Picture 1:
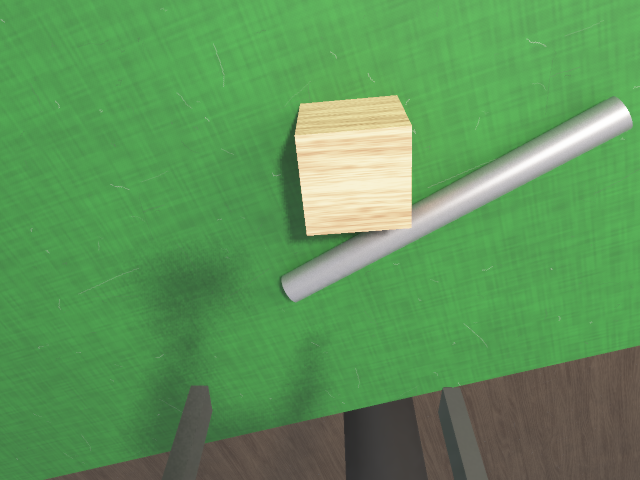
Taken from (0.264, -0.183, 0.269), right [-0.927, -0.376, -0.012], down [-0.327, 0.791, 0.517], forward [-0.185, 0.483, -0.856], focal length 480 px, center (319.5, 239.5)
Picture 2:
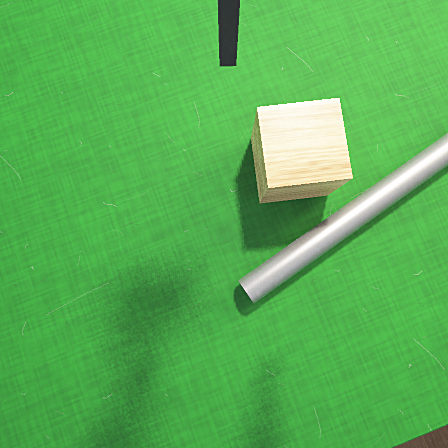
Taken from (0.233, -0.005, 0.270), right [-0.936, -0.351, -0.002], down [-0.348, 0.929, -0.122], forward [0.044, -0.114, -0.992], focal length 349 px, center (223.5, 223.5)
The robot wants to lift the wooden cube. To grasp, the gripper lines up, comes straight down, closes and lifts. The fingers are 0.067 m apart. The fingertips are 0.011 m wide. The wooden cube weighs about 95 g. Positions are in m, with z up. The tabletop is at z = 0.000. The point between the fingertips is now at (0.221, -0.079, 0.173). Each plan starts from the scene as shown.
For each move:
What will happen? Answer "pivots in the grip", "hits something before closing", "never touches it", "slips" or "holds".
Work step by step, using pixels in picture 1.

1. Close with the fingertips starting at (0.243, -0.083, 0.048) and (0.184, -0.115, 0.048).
Open fingertips: (289, 182) and (423, 170)
Their height above the table: 0.048 m
Way in: clear.
The fingers overlap it by 0.006 m from their tips.
Width at the pads: 0.053 m
Once gripped, the pads press on it head-on.
Weight: about 95 g
Center of mass: (353, 163), 0.001 m horizontally from the middle of where it's gripped
The pads can hold that.
Answer: holds

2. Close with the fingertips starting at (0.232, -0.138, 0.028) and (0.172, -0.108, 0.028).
Open fingertips: (350, 78) and (429, 173)
Their height above the table: 0.028 m
Way in: clear.
The fingers overlap it by 0.026 m from their tips.
They meet a corner or a slope.
That's too steep for friction to hold.
Answer: slips

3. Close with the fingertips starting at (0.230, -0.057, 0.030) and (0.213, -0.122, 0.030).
Open fingertips: (296, 217) and (372, 124)
Their height above the table: 0.030 m
Way in: a finger hits the wooden cube at (390, 138).
Answer: hits something before closing

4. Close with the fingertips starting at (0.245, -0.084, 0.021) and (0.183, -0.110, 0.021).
Open fingertips: (289, 159) and (412, 159)
Their height above the table: 0.021 m
Way in: clear.
The fingers overlap it by 0.033 m from their tips.
Width at the pads: 0.054 m
Once gripped, the pads press on it about 5° from head-on.
Weight: about 95 g
Center of mass: (353, 163), 0.000 m horizontally from the middle of where it's gripped
The pads can hold that.
Answer: holds

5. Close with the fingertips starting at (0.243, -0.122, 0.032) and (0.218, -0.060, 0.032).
Open fingertips: (317, 102) and (318, 222)
Their height above the table: 0.032 m
Way in: clear.
The fingers overlap it by 0.022 m from their tips.
Width at the pads: 0.054 m
Once gripped, the pads press on it head-on.
Weight: about 95 g
Center of mass: (353, 163), 0.019 m horizontally from the middle of where it's gripped
The pads can hold that.
Answer: holds

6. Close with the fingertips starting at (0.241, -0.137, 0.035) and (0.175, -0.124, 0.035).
Open fingertips: (333, 76) and (442, 150)
Their height above the table: 0.035 m
Way in: clear.
The fingers overlap it by 0.019 m from their tips.
They meet a corner or a slope.
That's too steep for friction to hold.
Answer: slips
